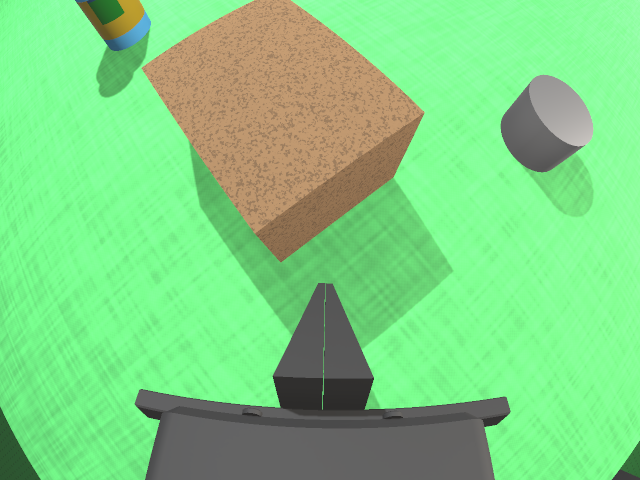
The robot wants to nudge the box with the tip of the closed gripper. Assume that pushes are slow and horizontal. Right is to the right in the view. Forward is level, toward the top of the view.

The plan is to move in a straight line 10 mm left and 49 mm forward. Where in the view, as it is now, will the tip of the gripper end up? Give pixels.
(298, 171)

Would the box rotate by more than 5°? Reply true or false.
false
